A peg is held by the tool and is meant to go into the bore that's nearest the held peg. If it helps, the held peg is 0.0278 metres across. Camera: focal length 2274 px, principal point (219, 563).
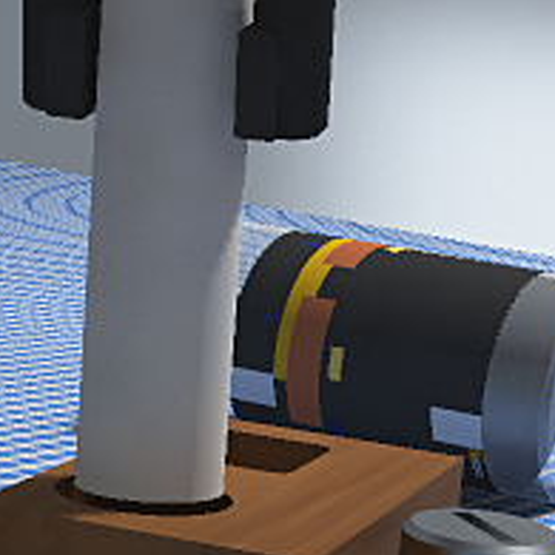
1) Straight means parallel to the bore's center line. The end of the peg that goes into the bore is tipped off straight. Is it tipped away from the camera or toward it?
toward
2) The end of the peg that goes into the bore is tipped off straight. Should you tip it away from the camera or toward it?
away
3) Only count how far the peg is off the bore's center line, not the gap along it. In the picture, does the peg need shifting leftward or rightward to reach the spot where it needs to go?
It needs shifting leftward.
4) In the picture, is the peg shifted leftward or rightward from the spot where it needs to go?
It's shifted rightward.
